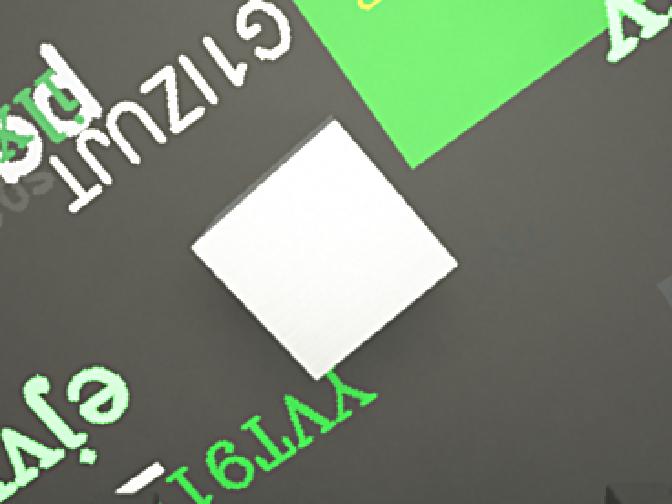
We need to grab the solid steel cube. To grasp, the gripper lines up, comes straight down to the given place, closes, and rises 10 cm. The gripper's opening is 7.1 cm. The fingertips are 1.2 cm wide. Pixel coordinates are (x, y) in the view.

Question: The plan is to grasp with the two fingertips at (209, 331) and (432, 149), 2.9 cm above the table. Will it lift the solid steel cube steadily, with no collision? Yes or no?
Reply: Yes
